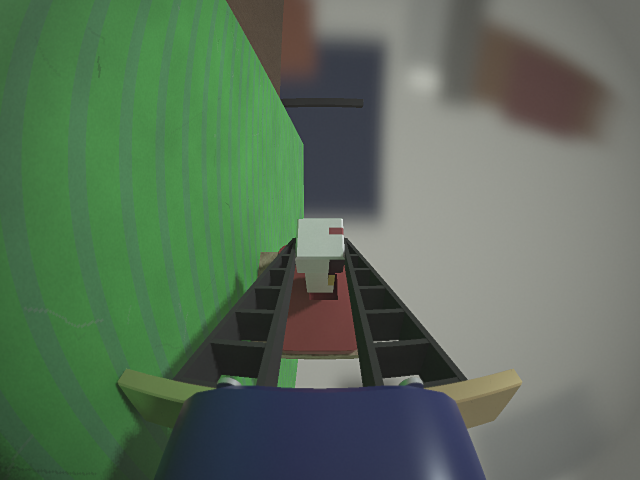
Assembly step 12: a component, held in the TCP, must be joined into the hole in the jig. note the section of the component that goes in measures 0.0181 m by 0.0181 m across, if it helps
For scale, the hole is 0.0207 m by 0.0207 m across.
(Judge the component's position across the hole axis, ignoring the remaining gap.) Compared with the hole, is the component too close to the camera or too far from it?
Too far

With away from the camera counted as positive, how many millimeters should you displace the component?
-2.6 mm

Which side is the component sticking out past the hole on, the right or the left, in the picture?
left

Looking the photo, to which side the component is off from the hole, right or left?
Left
